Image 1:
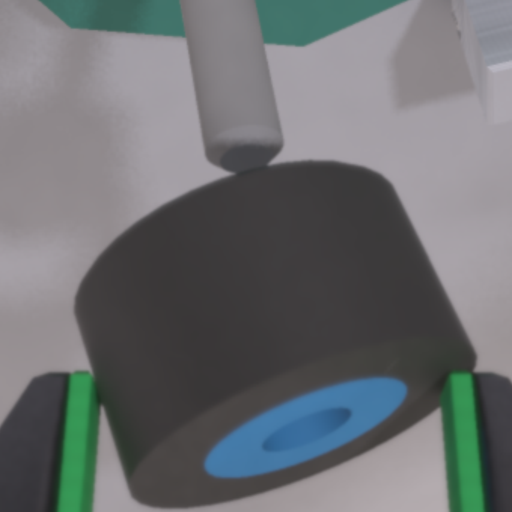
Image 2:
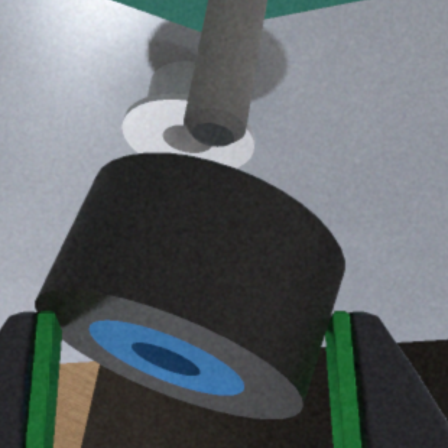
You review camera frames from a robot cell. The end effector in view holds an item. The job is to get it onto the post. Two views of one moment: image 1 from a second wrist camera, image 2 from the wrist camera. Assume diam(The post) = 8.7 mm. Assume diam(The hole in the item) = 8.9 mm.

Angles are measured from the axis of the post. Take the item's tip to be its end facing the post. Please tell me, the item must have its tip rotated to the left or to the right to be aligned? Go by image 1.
To the right.
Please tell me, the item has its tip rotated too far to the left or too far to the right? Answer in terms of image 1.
Too far to the left.
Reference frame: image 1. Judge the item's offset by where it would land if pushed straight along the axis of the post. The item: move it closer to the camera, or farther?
Farther
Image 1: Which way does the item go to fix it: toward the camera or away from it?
Away from the camera, 2.0 mm.
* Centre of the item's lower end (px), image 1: (238,259)
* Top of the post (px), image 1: (246,159)
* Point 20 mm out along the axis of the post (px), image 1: (277,328)
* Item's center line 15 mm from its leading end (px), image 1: (291,392)
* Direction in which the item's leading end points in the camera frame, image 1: [-0.35, -0.82, 0.45]
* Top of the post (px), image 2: (212,135)
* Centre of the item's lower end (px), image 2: (218,226)
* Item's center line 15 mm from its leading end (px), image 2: (177,330)
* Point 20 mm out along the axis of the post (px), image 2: (188,269)
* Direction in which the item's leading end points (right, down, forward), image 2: [0.35, -0.83, 0.44]
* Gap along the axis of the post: 12.7 mm
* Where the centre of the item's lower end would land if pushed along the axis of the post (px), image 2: (232,145)
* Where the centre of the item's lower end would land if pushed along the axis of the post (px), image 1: (220,153)
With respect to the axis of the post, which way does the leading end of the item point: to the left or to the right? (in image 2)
Right
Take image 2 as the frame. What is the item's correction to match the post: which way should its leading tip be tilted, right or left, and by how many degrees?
Left, 11 degrees
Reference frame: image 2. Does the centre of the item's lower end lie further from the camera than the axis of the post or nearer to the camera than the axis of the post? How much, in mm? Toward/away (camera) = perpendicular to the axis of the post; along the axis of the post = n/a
Further, 1.6 mm
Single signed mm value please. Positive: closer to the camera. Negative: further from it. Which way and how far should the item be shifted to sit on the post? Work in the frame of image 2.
1.6
